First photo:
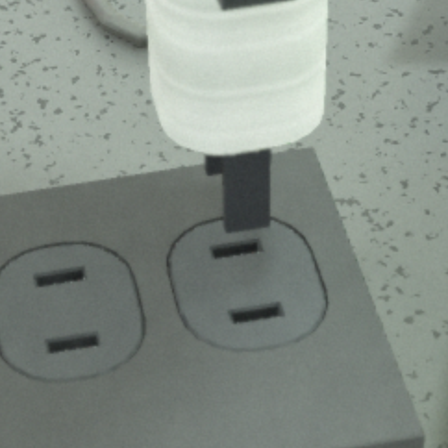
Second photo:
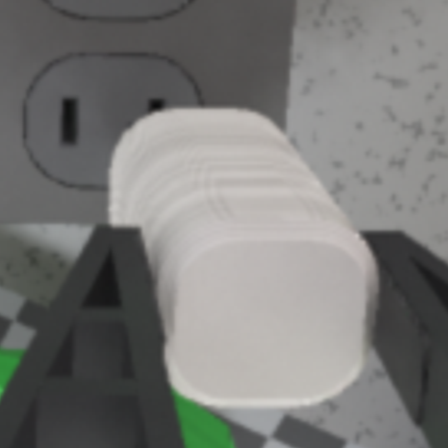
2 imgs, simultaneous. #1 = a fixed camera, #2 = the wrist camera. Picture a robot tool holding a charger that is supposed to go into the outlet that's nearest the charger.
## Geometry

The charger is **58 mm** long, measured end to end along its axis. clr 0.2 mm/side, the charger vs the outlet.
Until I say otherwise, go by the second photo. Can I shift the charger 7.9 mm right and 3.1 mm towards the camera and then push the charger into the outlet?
Not yet. That move goes the wrong way. Swing the charger's back end 3° left, pivoting on its tip. Shift the charger 7.9 mm left and 3.1 mm towards the camera. Then push it straight in.
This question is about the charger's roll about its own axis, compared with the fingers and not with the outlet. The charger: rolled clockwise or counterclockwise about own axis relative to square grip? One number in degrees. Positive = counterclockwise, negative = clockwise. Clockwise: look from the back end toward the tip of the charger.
0
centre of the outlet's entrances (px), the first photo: [245, 280]
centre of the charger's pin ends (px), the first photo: [236, 199]
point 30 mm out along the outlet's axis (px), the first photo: [247, 121]
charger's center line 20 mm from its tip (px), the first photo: [235, 86]
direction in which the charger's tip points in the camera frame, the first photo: [0.08, 0.74, 0.67]
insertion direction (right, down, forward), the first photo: [0.07, 0.70, 0.71]
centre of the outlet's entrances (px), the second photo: [112, 122]
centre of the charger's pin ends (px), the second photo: [176, 143]
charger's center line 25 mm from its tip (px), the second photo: [209, 207]
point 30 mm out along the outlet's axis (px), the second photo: [128, 193]
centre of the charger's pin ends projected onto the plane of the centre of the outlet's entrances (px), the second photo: [170, 126]
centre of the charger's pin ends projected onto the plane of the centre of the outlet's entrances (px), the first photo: [236, 237]
